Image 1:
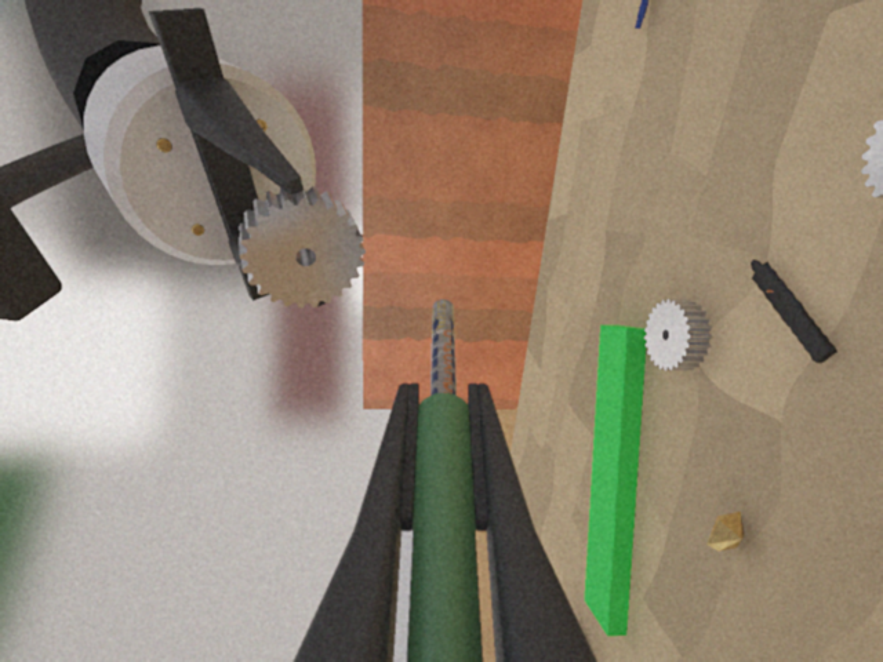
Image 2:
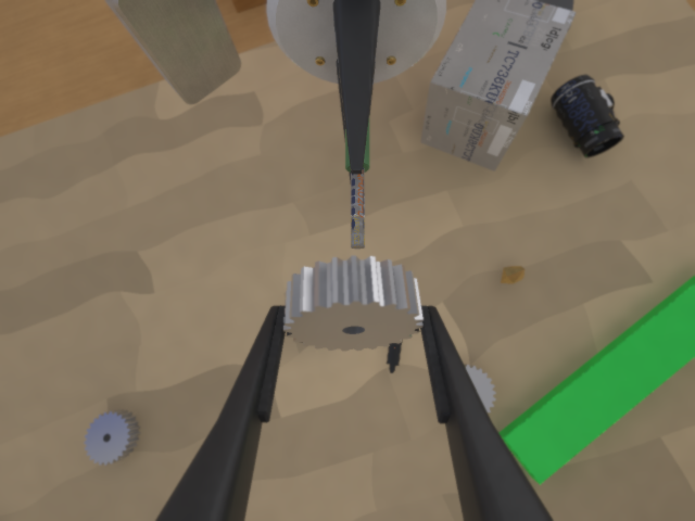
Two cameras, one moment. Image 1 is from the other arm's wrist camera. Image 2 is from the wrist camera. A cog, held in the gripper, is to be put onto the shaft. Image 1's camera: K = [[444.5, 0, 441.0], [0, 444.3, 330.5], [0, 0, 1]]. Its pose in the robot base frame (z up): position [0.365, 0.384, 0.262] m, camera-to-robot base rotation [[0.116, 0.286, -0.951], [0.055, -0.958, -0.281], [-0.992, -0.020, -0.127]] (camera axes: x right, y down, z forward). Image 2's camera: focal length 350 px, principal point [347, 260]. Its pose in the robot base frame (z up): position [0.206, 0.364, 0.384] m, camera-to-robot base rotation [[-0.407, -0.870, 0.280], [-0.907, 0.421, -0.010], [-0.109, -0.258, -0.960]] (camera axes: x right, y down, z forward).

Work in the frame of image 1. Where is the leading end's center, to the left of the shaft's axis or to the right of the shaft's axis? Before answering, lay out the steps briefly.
Leading end at [306, 257], shaft at [443, 307]
Gap along the axis ≈ 21.5 mm
Pushed straight on, it lands at [287, 300]
Its miss has a component of 153.8 px left
Scale that way ≈ 3.77 px/mm
Offset = 153.8 / 3.77 = 40.8 mm
Final answer: Left
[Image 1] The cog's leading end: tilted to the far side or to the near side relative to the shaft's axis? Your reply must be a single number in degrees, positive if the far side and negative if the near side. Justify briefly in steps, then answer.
Leading end at [306, 257]
10 mm back along its center line: [301, 243]
If it were straight, that would be at [313, 240]
The difference has a component of 3.7 px to the far side
At about 2.67 px/mm, that's 3.7 / 2.67 = 1.4 mm
Its tail end leans asin(1.4 / 10) = 8° that way, so its leading end points to the near side
Final answer: -8
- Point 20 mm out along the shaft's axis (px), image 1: [442, 267]
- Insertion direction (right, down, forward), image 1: [0.00, 0.66, -0.75]
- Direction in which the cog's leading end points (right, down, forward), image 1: [0.36, 0.58, -0.73]
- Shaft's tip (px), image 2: [357, 247]
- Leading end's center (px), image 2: [351, 290]
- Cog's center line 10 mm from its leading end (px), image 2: [353, 323]
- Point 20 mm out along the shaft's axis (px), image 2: [357, 296]
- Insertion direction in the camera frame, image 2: [0.00, -0.98, 0.18]
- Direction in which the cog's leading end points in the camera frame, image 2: [-0.04, -0.85, 0.52]
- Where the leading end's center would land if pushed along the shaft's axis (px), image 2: [351, 217]
